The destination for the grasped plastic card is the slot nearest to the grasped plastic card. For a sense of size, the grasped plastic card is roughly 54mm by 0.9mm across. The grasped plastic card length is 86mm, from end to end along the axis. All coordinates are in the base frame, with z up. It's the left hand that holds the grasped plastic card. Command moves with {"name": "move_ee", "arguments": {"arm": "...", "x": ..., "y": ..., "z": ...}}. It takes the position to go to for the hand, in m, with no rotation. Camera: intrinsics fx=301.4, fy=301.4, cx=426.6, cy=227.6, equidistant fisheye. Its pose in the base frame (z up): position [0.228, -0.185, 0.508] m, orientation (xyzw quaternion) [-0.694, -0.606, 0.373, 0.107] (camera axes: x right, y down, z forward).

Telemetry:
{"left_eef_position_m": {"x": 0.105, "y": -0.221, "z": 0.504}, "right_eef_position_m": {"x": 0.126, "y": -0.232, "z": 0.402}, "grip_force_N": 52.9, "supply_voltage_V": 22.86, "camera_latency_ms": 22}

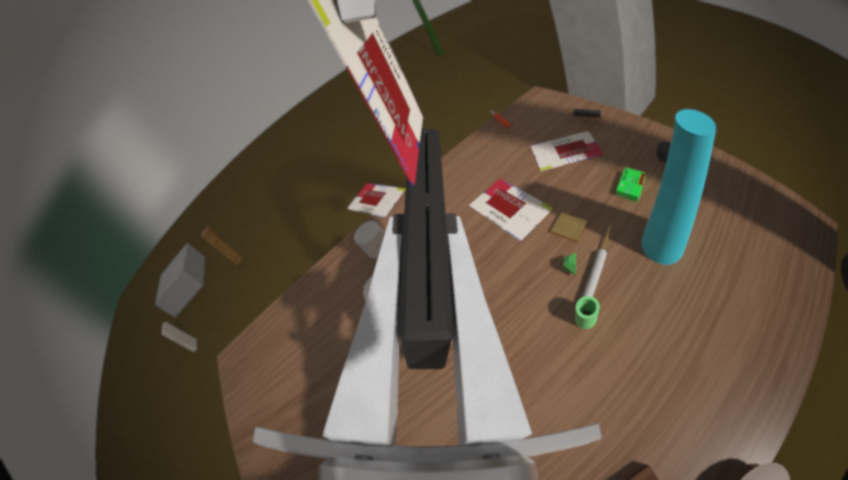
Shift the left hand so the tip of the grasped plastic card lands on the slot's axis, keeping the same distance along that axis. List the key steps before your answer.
Now at {"x": 0.105, "y": -0.221, "z": 0.504}
Move by {"x": -0.011, "y": 0.003, "z": -0.001}
x: 0.105 - 0.011 = 0.094
y: -0.221 + 0.003 = -0.218
z: 0.504 - 0.001 = 0.503
=> {"name": "move_ee", "arguments": {"arm": "left", "x": 0.094, "y": -0.218, "z": 0.503}}
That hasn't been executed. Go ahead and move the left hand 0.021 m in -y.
{"name": "move_ee", "arguments": {"arm": "left", "x": 0.105, "y": -0.242, "z": 0.504}}
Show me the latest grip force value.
52.9 N
